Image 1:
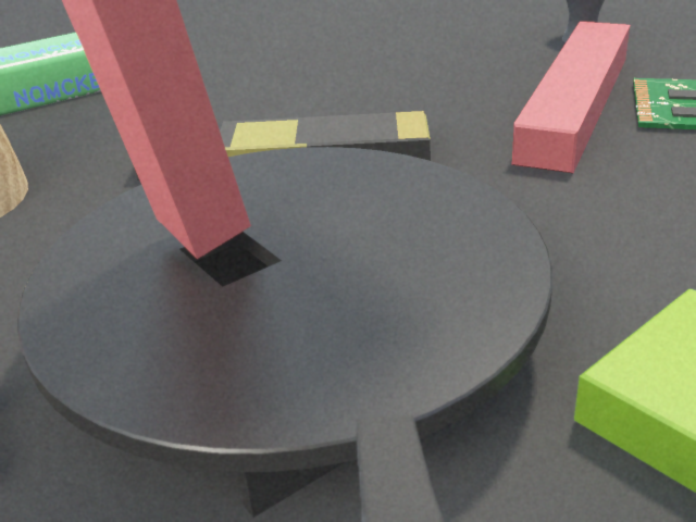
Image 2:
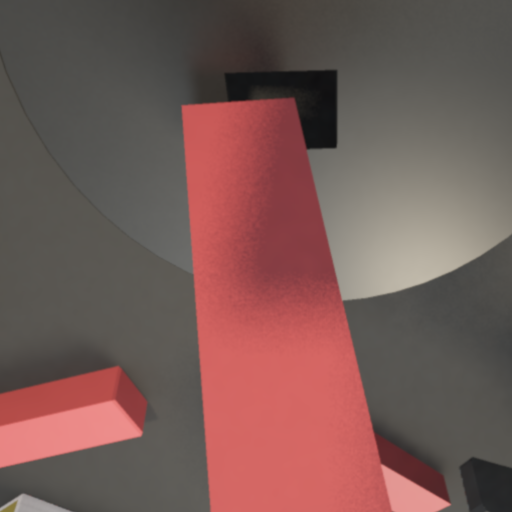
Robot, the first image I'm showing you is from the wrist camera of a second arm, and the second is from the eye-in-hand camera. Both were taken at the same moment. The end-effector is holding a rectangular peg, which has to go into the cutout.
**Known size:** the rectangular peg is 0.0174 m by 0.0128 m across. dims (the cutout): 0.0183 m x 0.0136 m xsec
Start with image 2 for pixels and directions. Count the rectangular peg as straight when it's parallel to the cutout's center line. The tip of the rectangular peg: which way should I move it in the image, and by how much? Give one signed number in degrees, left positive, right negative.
-6°
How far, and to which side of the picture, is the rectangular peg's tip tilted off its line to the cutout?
6° to the left
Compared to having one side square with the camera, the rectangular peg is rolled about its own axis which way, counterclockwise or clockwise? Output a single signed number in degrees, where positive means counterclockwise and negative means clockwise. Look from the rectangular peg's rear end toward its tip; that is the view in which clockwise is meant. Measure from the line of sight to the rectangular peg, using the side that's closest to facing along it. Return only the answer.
-2
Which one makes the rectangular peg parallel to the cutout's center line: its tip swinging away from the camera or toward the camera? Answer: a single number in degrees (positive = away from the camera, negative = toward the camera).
11
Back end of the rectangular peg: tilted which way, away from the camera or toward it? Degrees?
Away from the camera, 11°
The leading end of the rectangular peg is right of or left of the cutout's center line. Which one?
left
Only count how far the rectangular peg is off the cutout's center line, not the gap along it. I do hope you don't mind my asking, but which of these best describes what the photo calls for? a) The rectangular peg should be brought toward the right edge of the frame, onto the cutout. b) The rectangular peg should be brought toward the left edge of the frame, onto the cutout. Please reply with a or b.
a
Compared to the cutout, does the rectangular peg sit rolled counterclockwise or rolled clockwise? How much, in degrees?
1° clockwise
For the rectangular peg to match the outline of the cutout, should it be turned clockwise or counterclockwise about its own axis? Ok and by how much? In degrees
1° counterclockwise
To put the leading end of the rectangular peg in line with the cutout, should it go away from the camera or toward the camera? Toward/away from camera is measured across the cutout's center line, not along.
toward
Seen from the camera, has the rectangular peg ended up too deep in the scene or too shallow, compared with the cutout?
Too deep
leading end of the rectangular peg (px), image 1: (203, 224)
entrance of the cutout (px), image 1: (229, 254)
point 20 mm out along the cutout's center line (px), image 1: (215, 166)
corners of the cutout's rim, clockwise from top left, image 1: (178, 248), (235, 225), (282, 260), (222, 287)
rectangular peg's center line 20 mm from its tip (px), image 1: (173, 146)
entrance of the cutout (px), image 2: (283, 112)
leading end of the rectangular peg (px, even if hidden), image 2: (242, 133)
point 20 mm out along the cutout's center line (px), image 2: (288, 172)
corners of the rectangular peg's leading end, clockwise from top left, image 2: (186, 106), (289, 99), (291, 157), (198, 165)
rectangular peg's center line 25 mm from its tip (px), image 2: (259, 245)
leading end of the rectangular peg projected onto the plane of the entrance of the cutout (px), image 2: (242, 121)
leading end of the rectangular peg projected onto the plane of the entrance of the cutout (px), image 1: (207, 243)
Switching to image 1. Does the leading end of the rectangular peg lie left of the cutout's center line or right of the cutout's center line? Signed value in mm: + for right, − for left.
-4
